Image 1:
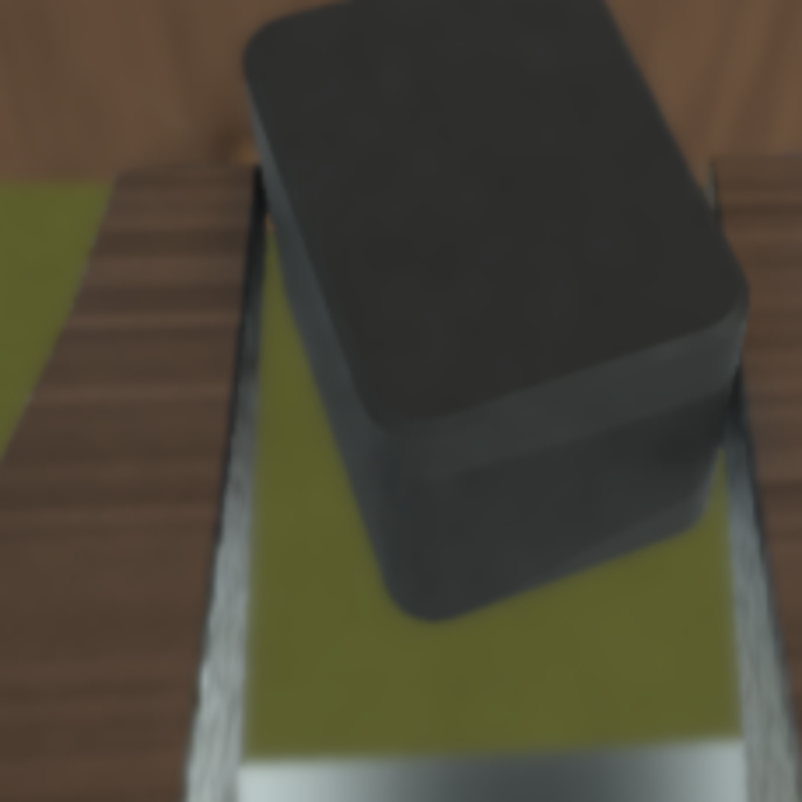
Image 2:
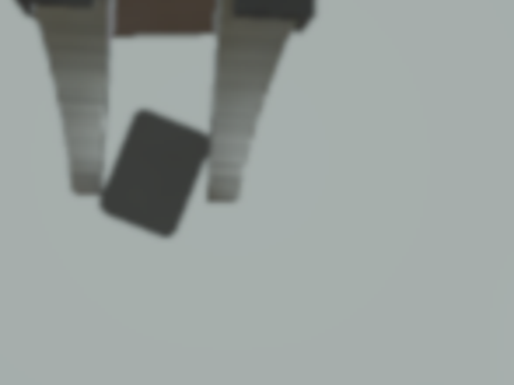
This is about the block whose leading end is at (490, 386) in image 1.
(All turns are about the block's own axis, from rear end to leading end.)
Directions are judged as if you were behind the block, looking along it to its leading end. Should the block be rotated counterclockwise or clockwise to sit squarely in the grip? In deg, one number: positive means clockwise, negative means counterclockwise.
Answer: 19
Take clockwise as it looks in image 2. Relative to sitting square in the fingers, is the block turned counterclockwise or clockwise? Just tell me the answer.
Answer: Clockwise
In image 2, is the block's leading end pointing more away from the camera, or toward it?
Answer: Toward
